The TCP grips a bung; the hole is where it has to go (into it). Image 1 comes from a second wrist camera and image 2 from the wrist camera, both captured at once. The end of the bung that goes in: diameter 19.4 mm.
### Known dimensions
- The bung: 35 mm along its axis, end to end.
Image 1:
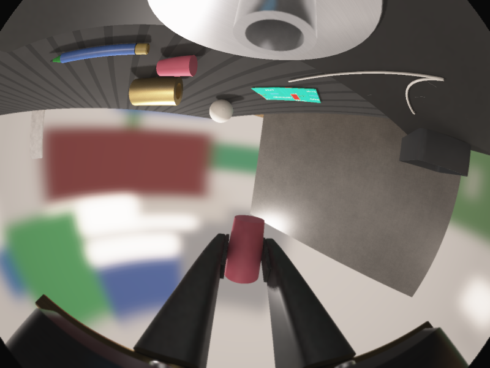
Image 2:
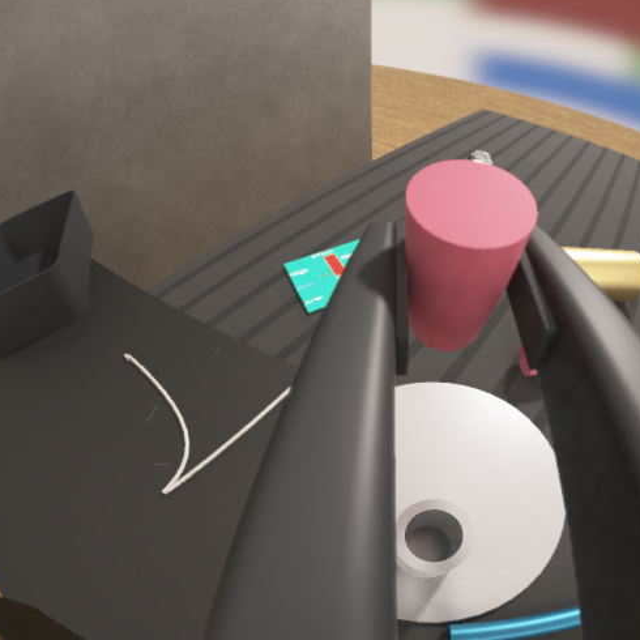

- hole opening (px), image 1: (274, 36)
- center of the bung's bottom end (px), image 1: (249, 218)
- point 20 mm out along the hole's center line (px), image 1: (268, 87)
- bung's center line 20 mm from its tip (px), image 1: (244, 252)
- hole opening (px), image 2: (434, 535)
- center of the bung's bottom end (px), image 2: (445, 318)
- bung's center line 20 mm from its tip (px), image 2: (459, 260)
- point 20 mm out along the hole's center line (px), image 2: (440, 525)
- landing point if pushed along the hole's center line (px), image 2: (422, 449)
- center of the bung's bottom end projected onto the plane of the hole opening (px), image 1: (269, 73)

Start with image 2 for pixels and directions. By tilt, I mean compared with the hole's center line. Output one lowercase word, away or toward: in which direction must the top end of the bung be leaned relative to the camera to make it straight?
away

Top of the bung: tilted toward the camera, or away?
Toward

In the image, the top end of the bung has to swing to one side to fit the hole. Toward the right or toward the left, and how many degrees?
Toward the left, 4°

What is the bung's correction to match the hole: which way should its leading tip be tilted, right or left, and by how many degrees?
Right, 4 degrees

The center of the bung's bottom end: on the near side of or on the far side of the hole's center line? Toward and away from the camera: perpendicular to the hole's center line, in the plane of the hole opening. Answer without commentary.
far side

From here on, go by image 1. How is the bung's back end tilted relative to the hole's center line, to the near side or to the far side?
near side

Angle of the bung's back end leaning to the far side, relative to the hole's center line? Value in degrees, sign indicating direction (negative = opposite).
-10

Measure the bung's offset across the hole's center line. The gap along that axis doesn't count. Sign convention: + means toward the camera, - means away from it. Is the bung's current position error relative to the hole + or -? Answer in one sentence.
The error is -.

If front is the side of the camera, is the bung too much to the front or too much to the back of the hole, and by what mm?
Too much to the back, 34.4 mm.
